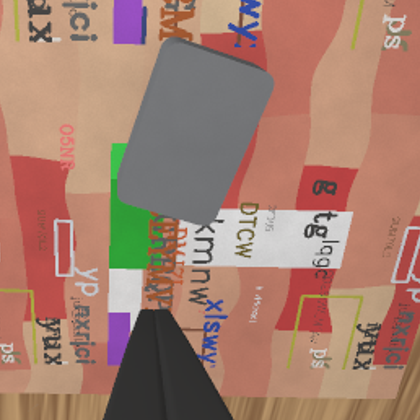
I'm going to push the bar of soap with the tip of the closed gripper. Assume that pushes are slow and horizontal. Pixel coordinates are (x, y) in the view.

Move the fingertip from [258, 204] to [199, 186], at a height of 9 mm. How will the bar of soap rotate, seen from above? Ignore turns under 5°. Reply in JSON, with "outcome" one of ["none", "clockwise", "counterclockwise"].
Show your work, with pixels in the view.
In the view, it goes mostly left.
The center of mass is at [189, 134].
The push's line passes below the center of mass.
Pushing left, below the center of mass, turns it clockwise.
Answer: {"outcome": "clockwise"}
